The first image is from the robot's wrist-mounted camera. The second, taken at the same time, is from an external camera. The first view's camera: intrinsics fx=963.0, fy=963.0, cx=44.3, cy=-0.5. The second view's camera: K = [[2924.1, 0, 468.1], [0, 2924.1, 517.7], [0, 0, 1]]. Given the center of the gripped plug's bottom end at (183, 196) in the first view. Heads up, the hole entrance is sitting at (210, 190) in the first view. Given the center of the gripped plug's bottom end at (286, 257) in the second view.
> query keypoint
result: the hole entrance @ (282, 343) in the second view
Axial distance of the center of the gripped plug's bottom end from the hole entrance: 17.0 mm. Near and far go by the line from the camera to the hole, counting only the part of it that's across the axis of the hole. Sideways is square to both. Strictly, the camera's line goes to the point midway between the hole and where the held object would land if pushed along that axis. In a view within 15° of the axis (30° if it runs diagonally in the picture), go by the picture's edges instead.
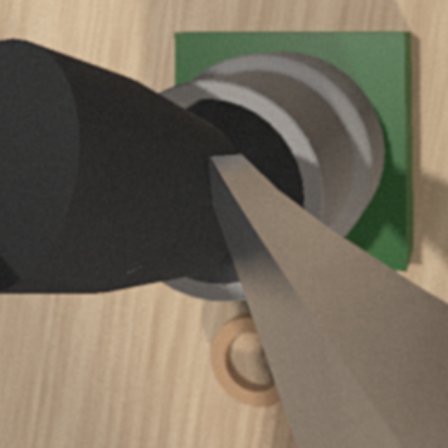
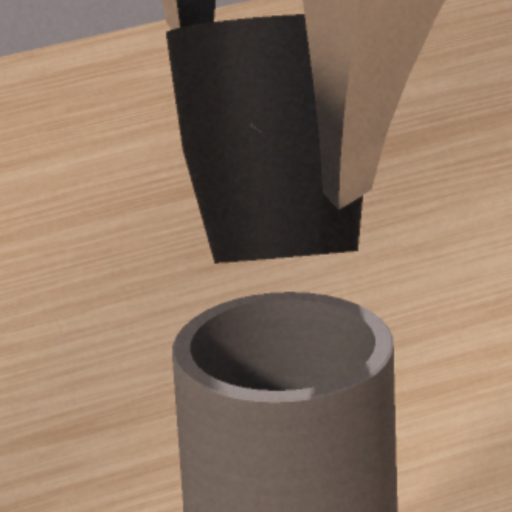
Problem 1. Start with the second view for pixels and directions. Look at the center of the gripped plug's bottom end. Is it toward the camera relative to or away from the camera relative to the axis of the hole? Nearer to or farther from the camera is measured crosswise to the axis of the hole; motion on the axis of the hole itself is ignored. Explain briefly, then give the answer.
The second view: leading end at (286, 257), hole at (282, 343)
The first view: leading end at (183, 196), hole at (210, 190)
Let g be the gap along the axis, d the offset away from the second view's camera, and s the offset to the right in the second view
s ≈ 1.4 mm
In the second view it looks 15.3 mm out along the axis: 0.87 g + 0.49 d = 15.3
In the first view it looks -1.4 mm across the axis (down is positive): -0.93 d - 0.38 s = -1.4
Solving: g = 17.1 mm, d = 0.9 mm
Final answer: away
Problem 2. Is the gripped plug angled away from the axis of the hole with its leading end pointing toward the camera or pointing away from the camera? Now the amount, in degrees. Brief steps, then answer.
If it were straight, the gripped plug would be seen about 62° from end-on
It's seen about 90° from end-on
Its back end leans 90 - 62 = 28° away from the camera, so its leading end points toward the camera
Final answer: toward, 28 degrees
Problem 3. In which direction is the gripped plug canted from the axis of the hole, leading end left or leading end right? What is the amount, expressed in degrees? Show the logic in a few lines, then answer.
Leading end at (286, 257)
30 mm back along its center line: (270, 87)
If it were straight, that would be at (279, 102)
The difference has a component of 7.5 px left
At about 5.75 px/mm, that's 7.5 / 5.75 = 1.3 mm
Its back end leans asin(1.3 / 30) = 2° that way, so its leading end points right
Final answer: right, 2 degrees
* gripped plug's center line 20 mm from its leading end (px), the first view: (98, 181)
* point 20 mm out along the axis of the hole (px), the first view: (178, 210)
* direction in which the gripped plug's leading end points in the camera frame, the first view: [0.74, 0.25, 0.63]
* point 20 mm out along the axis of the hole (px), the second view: (278, 245)
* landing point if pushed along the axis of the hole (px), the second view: (290, 340)
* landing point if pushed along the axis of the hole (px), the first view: (209, 181)
